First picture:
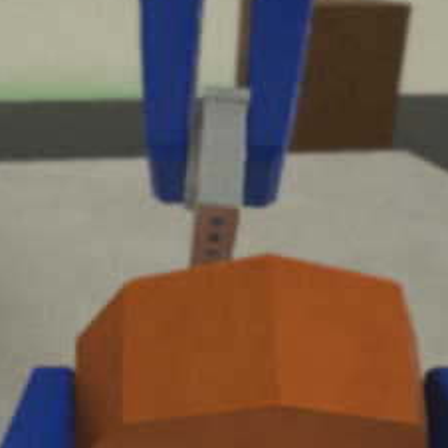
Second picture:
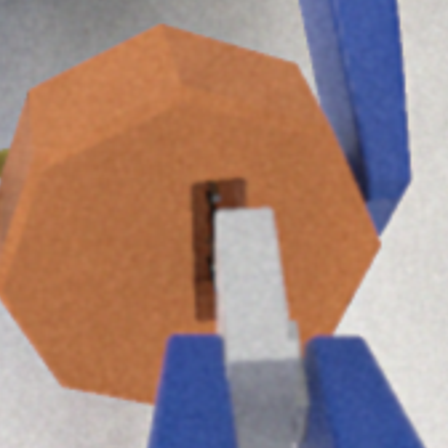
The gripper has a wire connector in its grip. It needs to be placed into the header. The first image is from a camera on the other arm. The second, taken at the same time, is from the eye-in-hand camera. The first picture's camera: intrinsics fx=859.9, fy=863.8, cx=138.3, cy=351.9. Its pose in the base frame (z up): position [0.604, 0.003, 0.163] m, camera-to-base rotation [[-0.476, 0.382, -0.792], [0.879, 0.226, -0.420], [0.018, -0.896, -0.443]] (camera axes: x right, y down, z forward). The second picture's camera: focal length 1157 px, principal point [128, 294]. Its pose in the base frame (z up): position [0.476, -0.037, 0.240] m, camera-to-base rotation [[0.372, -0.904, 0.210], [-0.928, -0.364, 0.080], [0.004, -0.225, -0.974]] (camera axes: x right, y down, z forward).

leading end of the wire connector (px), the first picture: [212, 253]
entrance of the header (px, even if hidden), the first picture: [220, 323]
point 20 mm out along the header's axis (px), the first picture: [215, 188]
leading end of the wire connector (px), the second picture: [243, 272]
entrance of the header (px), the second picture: [219, 252]
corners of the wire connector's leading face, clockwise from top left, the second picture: [215, 209], [272, 206], [268, 330], [217, 332]
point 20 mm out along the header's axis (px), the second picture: [254, 366]
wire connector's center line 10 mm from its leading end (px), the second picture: [251, 346]
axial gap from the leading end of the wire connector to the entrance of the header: 8.5 mm
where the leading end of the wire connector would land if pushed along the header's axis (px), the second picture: [229, 229]
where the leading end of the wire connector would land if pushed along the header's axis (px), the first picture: [214, 314]
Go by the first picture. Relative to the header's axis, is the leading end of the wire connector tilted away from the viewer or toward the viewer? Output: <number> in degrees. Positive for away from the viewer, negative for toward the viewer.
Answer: -11
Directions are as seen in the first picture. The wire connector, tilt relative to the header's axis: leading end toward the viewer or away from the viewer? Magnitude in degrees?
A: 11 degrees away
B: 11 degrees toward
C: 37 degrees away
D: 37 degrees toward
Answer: B
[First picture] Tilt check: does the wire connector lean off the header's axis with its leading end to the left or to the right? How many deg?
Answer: 5 degrees left
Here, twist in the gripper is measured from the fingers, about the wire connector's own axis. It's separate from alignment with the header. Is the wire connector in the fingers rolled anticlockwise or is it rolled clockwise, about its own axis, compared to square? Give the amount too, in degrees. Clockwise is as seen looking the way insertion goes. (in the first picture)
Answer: 5 degrees anticlockwise
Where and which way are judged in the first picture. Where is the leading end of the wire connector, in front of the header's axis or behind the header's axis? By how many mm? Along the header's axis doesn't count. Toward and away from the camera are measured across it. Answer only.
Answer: 3.0 mm in front
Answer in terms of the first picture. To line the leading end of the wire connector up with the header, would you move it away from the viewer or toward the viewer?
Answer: away
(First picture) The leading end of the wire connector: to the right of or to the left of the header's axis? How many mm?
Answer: 0.7 mm left
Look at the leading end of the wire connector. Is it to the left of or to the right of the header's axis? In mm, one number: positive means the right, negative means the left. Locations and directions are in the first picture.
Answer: -0.7
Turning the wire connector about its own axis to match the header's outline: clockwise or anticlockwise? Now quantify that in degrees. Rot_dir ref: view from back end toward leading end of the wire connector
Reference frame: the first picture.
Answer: 1 degree clockwise
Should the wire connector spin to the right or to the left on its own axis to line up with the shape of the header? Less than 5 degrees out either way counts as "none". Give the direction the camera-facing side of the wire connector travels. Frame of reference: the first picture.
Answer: none
